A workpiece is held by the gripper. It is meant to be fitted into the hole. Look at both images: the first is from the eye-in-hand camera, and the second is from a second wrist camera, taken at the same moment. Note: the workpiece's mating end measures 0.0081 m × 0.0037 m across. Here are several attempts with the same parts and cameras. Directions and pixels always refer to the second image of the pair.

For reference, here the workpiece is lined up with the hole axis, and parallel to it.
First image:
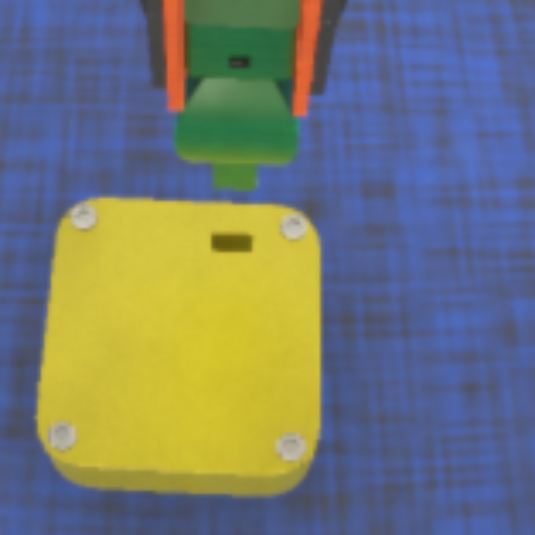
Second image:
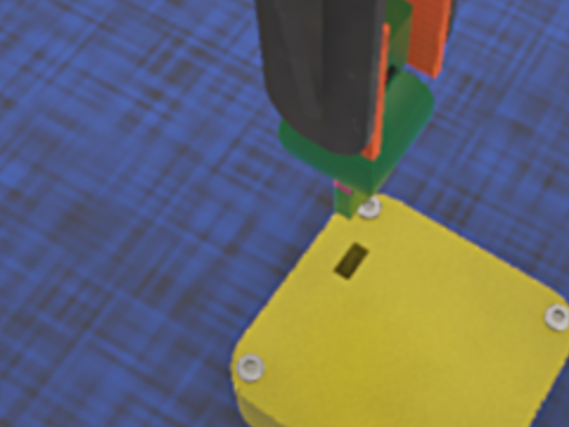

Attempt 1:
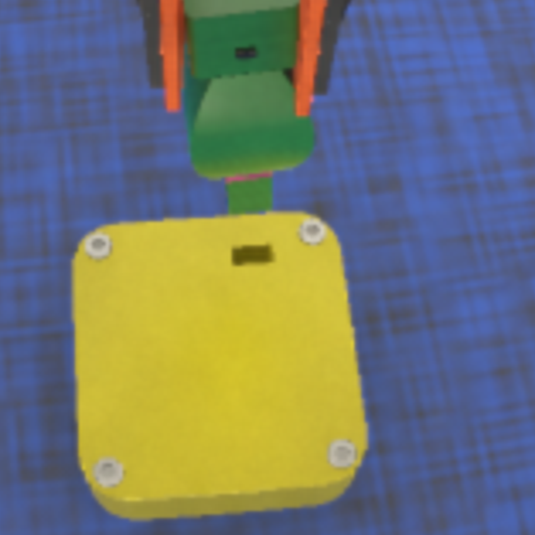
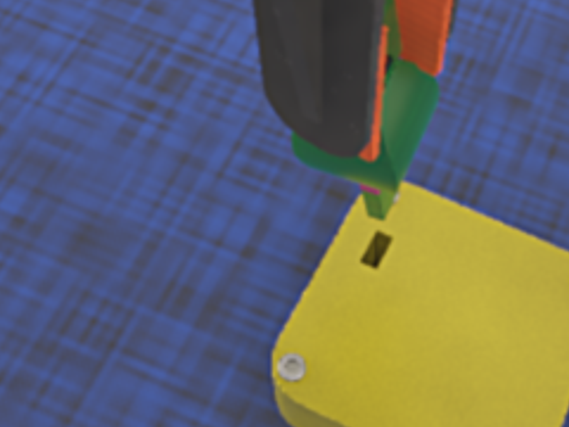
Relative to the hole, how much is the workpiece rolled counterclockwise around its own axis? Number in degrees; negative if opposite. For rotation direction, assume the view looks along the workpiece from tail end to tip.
3
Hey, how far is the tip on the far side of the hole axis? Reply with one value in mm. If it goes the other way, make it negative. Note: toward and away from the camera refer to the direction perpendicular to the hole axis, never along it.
-2
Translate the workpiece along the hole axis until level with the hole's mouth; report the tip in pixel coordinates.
(378, 257)
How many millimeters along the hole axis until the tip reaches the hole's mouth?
25 mm
